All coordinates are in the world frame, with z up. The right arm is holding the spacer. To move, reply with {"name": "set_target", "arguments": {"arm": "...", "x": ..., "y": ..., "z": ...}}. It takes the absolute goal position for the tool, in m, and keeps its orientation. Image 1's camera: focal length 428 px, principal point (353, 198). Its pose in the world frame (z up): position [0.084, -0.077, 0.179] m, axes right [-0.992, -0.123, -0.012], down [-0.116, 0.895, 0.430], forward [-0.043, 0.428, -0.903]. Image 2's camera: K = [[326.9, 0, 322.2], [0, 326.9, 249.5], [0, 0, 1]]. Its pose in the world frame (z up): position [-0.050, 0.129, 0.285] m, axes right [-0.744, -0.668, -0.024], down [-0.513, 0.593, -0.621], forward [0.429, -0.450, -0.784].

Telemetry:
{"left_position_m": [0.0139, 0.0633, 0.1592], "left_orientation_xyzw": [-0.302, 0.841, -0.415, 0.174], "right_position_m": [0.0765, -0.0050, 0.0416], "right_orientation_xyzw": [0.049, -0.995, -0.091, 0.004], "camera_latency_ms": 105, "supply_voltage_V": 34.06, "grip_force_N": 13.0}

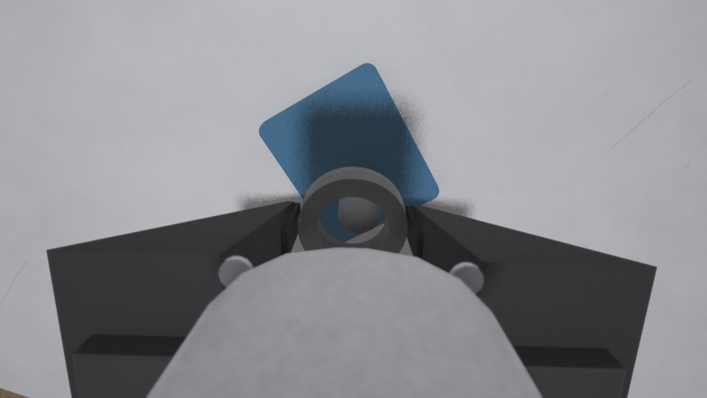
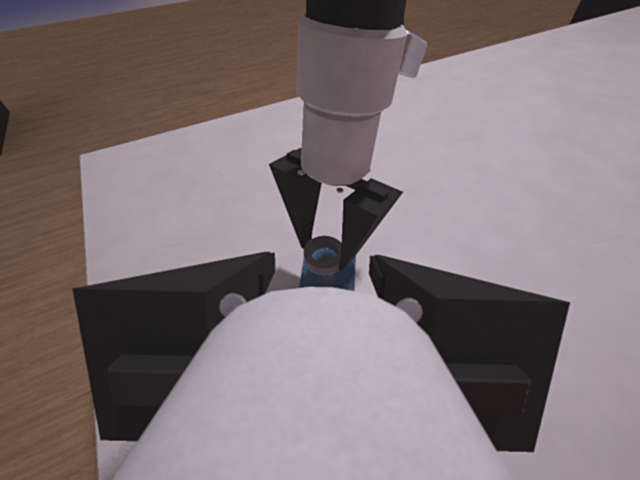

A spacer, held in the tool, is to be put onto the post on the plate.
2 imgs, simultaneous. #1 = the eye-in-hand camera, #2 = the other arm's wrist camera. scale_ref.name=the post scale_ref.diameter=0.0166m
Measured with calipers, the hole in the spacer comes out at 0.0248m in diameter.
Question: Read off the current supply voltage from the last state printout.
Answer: 34.06 V

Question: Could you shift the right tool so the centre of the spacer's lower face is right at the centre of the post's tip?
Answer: {"name": "set_target", "arguments": {"arm": "right", "x": 0.0739, "y": -0.0038, "z": 0.0380}}
